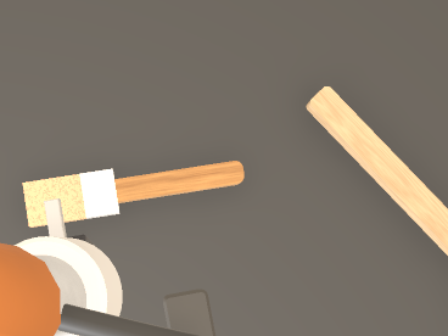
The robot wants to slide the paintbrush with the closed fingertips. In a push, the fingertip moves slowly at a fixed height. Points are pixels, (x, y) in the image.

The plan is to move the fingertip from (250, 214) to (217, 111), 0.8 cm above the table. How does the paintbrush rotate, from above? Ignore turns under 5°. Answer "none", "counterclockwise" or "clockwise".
counterclockwise
